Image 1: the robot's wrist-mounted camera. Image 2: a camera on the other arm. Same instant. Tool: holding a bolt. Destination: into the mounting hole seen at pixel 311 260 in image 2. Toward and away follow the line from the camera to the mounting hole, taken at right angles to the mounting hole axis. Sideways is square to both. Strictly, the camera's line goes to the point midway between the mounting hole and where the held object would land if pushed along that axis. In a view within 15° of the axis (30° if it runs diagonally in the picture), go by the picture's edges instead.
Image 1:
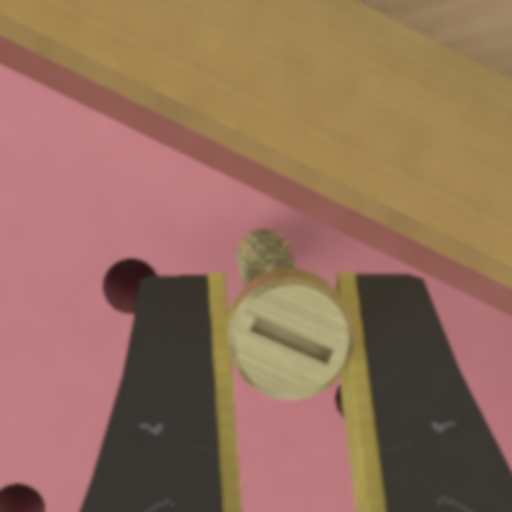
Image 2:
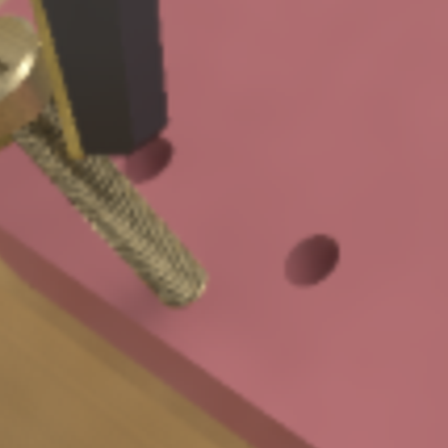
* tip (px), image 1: (262,253)
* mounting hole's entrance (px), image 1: (131,286)
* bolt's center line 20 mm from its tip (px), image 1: (278,300)
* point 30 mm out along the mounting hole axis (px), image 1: (134,370)
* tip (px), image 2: (184,286)
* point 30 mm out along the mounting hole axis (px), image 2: (141,51)
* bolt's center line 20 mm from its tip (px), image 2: (71,159)
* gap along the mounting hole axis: 0.2 mm
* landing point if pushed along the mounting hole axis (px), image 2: (185,288)
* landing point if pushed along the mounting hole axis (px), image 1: (262,253)
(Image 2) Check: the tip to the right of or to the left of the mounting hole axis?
left
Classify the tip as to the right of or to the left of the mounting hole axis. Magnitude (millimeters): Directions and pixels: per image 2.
left, 10.0 mm
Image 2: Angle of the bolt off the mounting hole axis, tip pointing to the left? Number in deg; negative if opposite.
0.1
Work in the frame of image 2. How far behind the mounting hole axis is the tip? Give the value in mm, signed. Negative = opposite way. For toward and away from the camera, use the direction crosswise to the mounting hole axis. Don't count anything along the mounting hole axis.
7.6
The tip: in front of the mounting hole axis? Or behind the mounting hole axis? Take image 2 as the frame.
behind
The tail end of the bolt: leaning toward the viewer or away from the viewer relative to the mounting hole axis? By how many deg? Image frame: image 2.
toward, 0.9°
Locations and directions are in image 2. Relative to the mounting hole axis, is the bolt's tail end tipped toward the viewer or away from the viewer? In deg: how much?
toward, 0.9°
